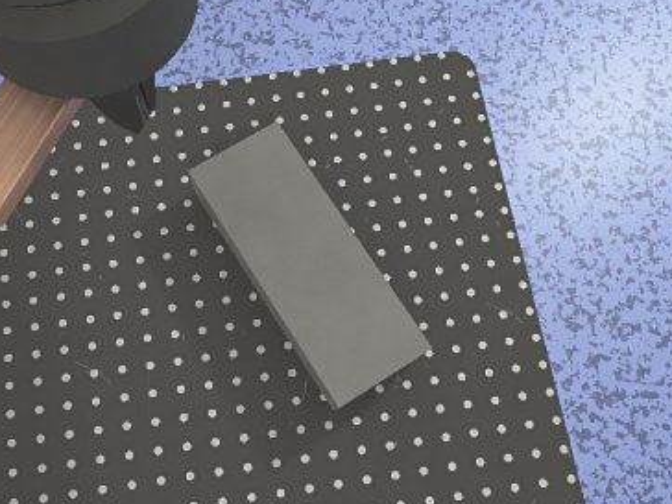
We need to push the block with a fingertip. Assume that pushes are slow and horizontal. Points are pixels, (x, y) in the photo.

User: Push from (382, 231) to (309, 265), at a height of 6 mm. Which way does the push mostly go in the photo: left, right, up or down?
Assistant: left

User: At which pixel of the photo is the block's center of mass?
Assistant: (304, 264)

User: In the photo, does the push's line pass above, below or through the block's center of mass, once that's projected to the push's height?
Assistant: Through it

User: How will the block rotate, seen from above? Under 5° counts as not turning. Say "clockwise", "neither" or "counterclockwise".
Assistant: neither
